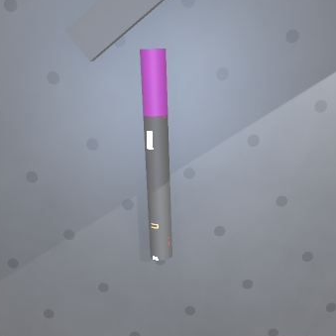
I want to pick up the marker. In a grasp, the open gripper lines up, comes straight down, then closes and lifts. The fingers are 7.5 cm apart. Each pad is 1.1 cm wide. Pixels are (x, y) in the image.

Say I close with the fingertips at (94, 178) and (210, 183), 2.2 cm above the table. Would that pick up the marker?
No.
